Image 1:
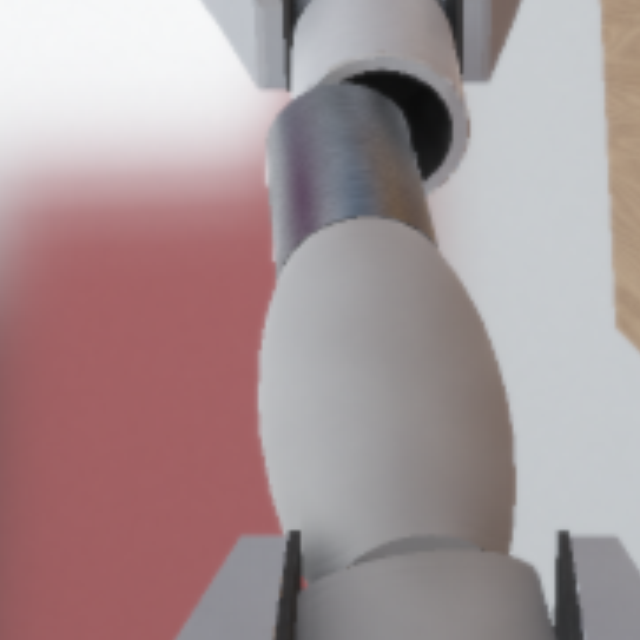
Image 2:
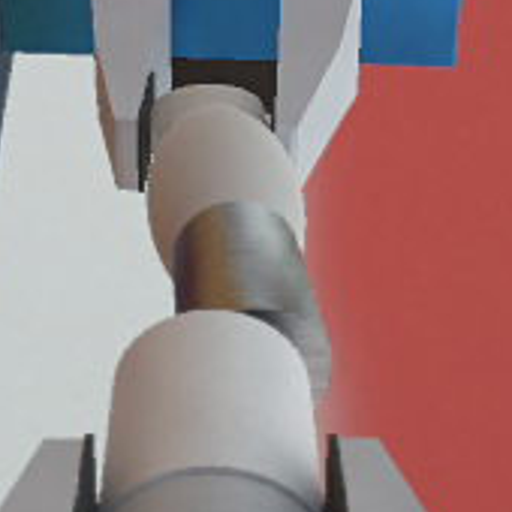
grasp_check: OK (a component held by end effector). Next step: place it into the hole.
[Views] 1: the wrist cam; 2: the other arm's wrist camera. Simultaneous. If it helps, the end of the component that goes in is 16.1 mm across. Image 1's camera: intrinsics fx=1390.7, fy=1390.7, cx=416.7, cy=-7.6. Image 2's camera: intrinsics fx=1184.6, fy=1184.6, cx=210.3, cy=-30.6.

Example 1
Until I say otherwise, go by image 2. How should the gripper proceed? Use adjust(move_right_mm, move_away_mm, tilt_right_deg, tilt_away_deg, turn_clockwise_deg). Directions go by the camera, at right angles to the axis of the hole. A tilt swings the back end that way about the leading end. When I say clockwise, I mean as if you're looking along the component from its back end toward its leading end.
adjust(-5.0, 0.3, 5, -4, 0)
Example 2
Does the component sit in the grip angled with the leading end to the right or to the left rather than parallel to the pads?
Right
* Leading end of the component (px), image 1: [337, 141]
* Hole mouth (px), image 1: [380, 134]
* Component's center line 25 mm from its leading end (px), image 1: [363, 291]
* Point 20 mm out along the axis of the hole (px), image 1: [390, 235]
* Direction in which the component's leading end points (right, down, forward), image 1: [-0.15, -0.48, 0.86]
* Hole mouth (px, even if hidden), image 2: [210, 390]
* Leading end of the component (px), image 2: [257, 373]
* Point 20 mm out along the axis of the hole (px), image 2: [210, 276]
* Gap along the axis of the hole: 2.1 mm
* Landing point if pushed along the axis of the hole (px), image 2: [258, 386]
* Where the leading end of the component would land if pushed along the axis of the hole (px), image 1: [336, 132]
